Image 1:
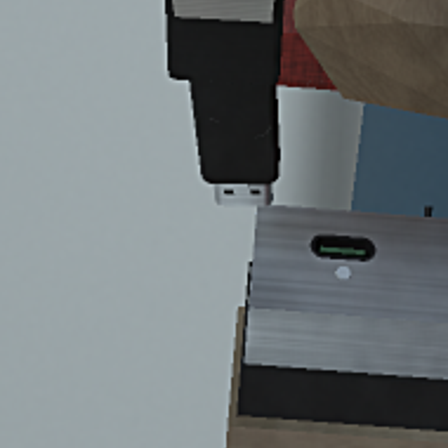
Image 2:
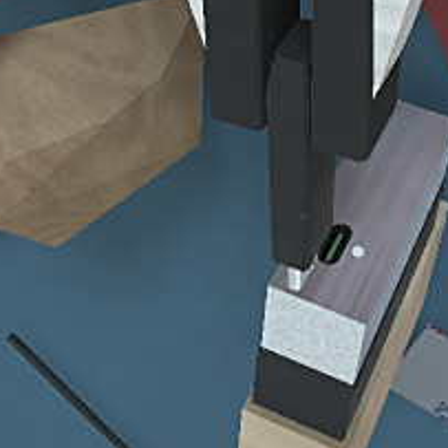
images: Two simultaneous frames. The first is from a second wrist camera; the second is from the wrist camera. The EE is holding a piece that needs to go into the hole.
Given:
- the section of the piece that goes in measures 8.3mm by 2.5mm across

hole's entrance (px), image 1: [343, 247]
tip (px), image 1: [244, 199]
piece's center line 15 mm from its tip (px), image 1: [237, 128]
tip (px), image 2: [302, 269]
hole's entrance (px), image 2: [335, 243]
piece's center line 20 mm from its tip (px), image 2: [303, 183]
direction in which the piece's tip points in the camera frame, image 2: [-0.04, 0.76, 0.65]
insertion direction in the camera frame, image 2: [-0.12, 0.80, 0.58]
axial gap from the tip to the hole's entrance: 9.5 mm
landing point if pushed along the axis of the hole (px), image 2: [297, 308]
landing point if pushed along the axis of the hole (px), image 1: [241, 237]
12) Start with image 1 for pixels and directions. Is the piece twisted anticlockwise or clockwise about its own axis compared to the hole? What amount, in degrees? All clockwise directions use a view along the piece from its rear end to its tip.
0 degrees
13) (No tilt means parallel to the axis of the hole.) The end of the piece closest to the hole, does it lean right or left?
It leans right.
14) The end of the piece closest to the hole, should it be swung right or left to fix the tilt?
It should be swung left.
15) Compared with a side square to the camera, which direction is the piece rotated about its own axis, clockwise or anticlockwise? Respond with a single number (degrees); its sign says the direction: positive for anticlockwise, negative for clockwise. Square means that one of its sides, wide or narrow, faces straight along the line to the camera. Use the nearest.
-9
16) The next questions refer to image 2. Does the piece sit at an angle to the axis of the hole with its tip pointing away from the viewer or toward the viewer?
away
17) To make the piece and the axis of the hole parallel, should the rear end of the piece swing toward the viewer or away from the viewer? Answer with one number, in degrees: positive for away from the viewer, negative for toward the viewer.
5
